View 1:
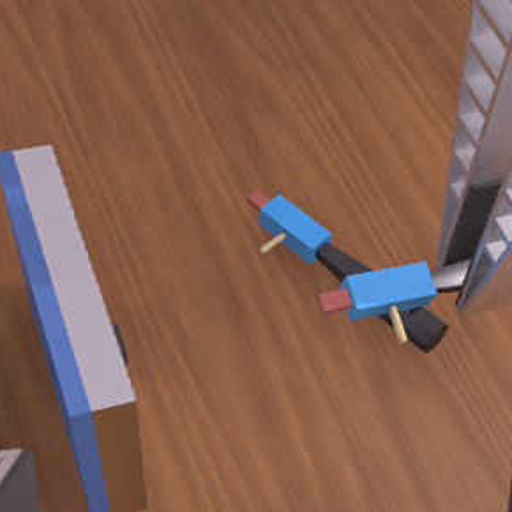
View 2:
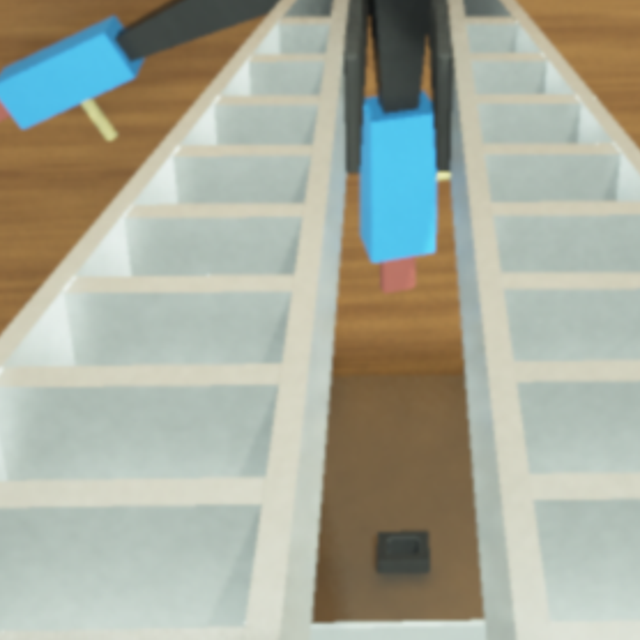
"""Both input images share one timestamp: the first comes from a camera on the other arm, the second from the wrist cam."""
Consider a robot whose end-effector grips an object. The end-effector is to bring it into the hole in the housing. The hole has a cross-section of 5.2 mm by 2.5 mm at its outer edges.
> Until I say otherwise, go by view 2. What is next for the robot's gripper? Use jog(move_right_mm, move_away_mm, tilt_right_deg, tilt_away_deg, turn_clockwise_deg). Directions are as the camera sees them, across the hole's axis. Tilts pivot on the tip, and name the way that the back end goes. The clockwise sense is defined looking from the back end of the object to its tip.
jog(1.0, -3.0, 0, -2, 16)

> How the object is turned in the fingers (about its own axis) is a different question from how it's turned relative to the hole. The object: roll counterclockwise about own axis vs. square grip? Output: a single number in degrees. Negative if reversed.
+16

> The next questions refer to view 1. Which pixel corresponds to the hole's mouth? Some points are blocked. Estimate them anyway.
(123, 344)

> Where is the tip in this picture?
(320, 304)

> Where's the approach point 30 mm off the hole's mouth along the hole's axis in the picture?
(248, 316)

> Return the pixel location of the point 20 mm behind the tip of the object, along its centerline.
(394, 289)

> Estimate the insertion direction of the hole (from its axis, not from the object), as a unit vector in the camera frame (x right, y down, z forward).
[-0.93, 0.26, -0.25]

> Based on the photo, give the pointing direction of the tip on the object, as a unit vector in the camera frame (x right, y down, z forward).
[-0.93, 0.23, -0.28]

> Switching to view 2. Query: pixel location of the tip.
(397, 286)

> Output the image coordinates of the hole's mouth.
(403, 545)

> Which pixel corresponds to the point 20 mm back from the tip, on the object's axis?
(398, 164)

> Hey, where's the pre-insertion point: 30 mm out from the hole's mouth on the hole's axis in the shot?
(403, 403)

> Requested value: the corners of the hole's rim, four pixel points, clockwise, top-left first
(387, 538), (419, 538), (419, 552), (386, 553)

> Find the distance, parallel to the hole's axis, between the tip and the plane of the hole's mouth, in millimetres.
49 mm

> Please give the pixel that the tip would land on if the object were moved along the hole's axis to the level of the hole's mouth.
(397, 528)

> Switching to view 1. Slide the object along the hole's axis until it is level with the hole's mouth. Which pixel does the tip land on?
(123, 348)
